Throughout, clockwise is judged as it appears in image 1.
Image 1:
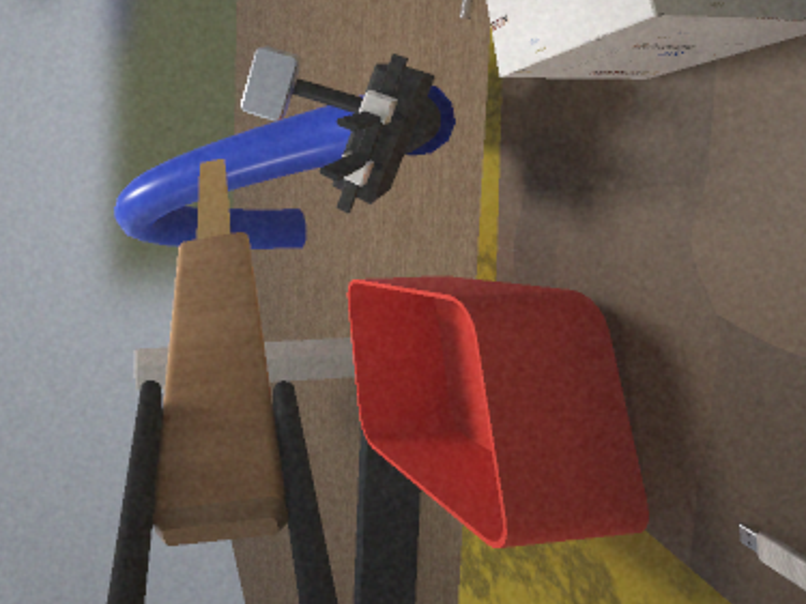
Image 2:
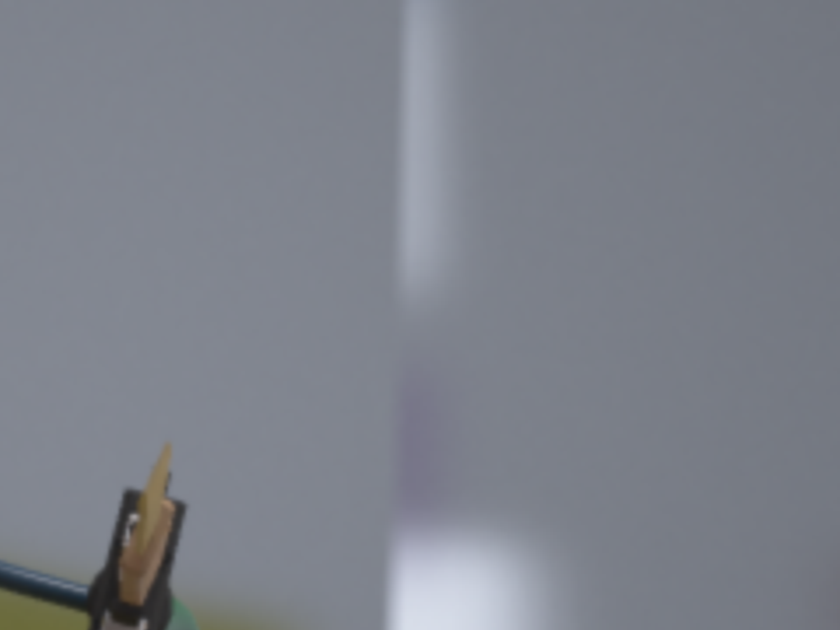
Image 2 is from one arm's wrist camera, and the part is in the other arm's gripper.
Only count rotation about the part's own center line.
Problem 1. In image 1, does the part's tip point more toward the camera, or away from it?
Away
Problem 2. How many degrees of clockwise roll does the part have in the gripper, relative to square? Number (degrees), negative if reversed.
-11
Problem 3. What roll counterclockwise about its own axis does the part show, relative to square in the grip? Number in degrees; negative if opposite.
11
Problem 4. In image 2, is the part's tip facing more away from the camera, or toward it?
Toward
